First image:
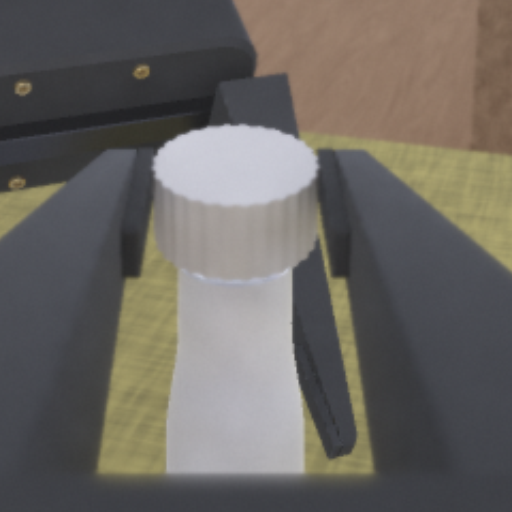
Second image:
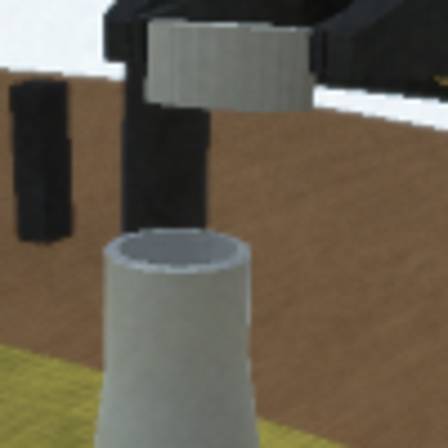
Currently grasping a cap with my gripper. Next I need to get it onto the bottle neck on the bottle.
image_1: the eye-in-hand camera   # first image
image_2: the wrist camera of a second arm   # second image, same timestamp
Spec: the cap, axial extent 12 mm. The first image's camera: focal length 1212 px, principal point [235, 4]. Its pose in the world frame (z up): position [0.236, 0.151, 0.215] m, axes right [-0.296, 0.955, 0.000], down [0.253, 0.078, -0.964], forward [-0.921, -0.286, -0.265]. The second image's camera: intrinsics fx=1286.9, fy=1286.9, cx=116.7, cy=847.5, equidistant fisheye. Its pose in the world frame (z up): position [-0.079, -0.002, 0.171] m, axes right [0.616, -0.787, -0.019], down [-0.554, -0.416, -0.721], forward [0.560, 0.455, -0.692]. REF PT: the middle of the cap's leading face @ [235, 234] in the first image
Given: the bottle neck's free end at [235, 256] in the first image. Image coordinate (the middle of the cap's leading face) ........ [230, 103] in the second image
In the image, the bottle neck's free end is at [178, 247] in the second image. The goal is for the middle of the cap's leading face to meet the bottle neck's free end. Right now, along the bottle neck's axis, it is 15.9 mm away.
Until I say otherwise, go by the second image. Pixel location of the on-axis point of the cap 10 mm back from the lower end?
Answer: [233, 37]
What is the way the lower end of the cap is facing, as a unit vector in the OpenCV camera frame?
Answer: [-0.02, 0.79, 0.62]
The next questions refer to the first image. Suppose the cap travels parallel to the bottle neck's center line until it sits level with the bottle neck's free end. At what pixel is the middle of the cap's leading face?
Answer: [235, 330]
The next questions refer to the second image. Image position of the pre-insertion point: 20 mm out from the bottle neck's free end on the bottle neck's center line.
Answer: [178, 103]
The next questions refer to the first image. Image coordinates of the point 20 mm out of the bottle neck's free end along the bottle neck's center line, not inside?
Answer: [235, 146]
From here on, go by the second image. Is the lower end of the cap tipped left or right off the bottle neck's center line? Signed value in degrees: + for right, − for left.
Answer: -2
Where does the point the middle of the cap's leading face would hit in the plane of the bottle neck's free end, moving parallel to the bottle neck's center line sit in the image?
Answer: [228, 205]
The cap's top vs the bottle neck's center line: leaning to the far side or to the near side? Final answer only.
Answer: far side
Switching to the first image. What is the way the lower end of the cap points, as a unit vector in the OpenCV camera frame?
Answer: [0.00, 0.93, 0.37]
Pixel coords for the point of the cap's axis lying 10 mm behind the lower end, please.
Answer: [235, 174]
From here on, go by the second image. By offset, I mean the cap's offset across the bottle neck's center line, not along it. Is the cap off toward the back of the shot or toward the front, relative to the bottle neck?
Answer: Toward the back
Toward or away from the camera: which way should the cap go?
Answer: Toward the camera
